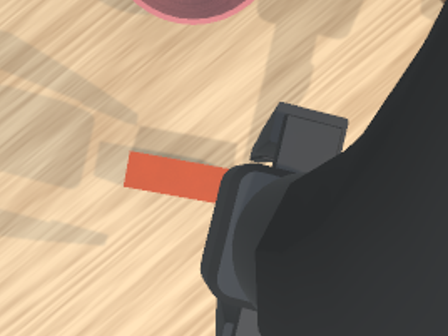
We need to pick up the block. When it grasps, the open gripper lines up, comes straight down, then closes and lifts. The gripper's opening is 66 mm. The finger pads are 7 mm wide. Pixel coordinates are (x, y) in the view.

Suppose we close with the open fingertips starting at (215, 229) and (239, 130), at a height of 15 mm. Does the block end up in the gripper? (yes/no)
yes
